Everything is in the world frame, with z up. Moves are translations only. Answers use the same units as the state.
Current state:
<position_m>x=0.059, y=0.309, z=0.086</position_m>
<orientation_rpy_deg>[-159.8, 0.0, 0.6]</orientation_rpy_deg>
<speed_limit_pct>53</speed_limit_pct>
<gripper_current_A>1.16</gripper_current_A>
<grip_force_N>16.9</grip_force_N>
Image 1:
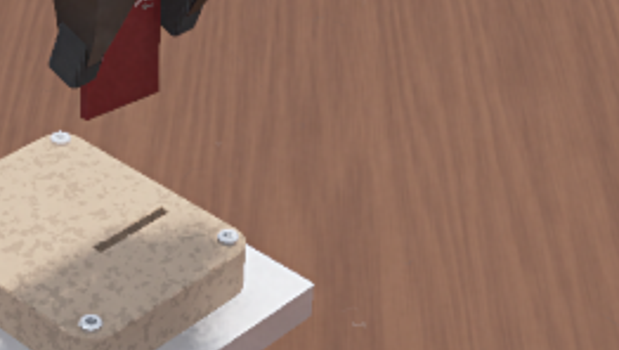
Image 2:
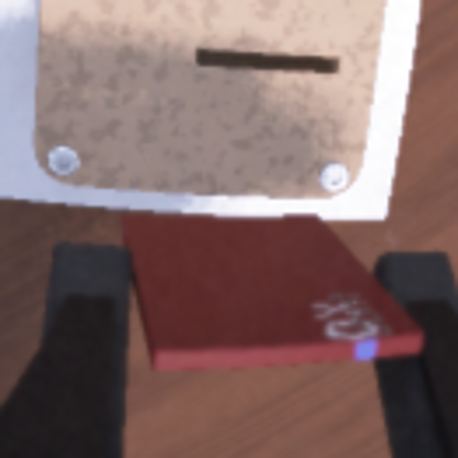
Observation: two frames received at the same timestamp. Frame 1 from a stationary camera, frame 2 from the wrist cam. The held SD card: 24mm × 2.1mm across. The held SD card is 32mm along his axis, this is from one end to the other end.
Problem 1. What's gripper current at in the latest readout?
1.16 A

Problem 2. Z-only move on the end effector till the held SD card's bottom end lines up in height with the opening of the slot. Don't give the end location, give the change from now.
x=0.000, y=0.000, z=-0.046
